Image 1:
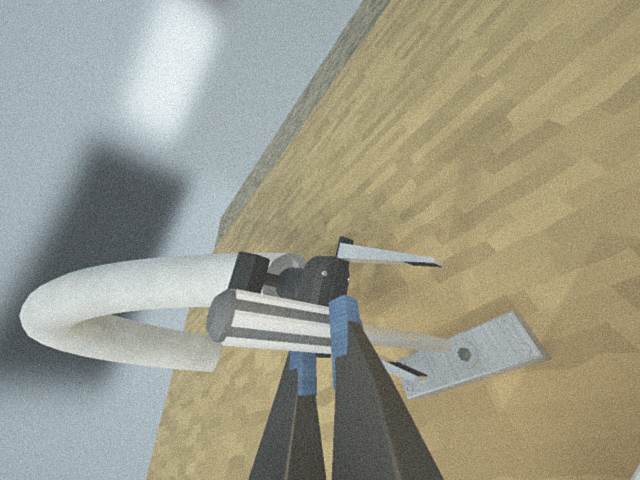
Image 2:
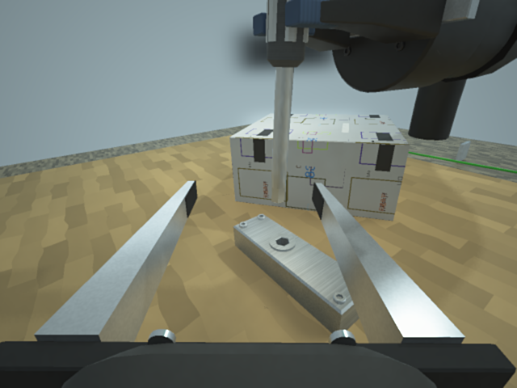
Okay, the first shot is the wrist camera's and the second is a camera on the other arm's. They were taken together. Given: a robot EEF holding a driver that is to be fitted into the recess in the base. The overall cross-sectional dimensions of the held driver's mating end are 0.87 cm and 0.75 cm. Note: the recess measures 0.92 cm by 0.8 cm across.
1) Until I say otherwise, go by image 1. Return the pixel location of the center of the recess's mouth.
x=463, y=354
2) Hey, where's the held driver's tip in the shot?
x=445, y=345
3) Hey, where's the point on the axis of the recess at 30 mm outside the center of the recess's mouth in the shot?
x=439, y=348
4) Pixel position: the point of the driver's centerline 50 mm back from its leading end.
x=388, y=337
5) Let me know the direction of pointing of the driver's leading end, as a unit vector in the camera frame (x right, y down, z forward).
[0.82, 0.29, 0.50]
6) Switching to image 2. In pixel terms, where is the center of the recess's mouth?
x=282, y=241
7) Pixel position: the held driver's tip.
x=277, y=200
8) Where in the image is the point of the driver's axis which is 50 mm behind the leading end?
x=282, y=116
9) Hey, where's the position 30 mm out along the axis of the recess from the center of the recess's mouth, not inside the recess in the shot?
x=282, y=200
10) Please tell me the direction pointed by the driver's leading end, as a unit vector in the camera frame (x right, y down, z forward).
[-0.02, 0.89, 0.46]
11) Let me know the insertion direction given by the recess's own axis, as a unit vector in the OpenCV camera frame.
[0.04, 0.90, 0.43]
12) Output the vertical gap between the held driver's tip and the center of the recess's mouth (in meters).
0.029 m
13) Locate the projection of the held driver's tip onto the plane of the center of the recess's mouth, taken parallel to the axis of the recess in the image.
x=277, y=239
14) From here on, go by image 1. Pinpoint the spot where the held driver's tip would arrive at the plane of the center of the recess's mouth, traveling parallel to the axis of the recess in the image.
x=468, y=350
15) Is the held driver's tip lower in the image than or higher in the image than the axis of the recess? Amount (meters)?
higher, 0.003 m
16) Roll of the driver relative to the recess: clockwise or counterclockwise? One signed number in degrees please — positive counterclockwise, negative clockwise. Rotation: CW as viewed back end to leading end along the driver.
-8.4
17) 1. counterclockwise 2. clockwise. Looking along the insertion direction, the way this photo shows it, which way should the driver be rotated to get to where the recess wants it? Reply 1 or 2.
1
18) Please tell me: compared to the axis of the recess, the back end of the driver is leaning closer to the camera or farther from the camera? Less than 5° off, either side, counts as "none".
none
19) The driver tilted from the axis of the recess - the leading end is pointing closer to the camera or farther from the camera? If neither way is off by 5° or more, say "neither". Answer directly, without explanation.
neither
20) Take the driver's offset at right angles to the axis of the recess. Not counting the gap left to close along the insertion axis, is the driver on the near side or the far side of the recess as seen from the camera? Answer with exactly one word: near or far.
near
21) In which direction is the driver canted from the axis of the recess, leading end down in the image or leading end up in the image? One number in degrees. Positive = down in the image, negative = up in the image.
-2.9
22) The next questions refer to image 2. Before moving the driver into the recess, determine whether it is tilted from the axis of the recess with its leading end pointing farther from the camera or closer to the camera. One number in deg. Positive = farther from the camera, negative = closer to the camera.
2.0
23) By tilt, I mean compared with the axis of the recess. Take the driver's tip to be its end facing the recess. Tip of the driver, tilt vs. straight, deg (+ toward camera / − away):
-2.0°
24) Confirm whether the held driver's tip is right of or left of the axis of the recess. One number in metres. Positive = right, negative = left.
-0.003
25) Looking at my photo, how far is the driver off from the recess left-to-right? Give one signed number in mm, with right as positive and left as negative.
-3 mm
